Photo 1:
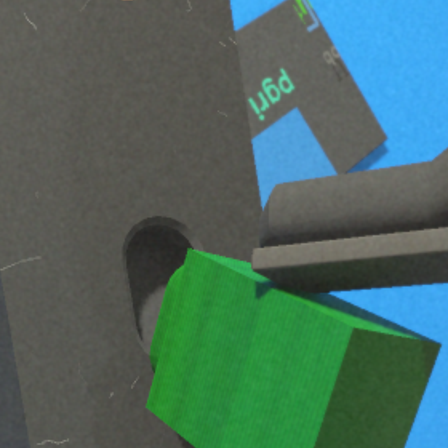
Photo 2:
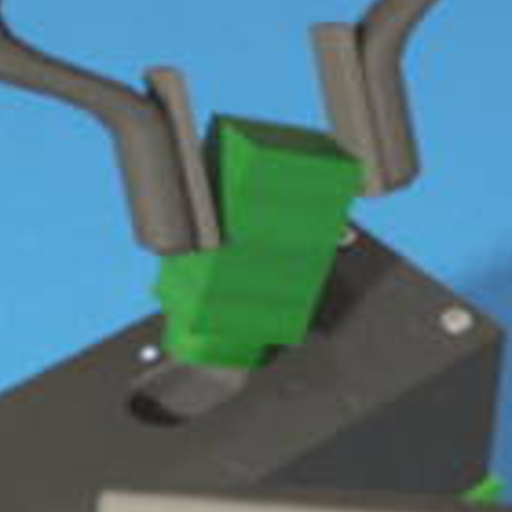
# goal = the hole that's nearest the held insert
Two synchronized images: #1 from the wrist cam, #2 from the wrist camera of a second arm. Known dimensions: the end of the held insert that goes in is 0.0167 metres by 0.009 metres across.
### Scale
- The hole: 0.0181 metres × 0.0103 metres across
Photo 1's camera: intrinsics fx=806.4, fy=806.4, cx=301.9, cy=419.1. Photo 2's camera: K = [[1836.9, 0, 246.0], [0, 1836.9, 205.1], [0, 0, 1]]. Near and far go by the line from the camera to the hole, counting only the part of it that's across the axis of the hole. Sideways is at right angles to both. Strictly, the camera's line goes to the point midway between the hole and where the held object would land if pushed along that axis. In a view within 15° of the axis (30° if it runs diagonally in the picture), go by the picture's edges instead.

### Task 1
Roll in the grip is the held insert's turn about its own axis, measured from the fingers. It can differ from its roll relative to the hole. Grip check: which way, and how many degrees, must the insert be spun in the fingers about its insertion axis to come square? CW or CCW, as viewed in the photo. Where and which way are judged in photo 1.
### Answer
CW 1.9°
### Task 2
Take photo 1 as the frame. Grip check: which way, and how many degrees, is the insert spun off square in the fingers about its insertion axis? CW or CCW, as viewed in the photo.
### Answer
CCW 1.9°
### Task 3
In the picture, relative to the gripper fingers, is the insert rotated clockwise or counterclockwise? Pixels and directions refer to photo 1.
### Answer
It's rotated counterclockwise.
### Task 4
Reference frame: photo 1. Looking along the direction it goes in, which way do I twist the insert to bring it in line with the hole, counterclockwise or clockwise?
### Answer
Twist it 13.5° counterclockwise.
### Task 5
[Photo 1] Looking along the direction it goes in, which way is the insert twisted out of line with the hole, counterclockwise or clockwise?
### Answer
It's twisted 13.5° clockwise out of line.
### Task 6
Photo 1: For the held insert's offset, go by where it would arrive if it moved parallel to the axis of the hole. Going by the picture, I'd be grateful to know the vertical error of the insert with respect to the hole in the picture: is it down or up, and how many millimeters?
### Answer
Down, 4.4 mm
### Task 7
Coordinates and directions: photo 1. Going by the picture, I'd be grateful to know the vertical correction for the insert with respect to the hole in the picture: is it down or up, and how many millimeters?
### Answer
Up, 4.4 mm
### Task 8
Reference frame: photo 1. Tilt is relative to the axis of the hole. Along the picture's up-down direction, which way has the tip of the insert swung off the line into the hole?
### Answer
Upward
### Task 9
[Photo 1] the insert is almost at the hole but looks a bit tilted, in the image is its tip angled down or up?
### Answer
its tip is angled up.
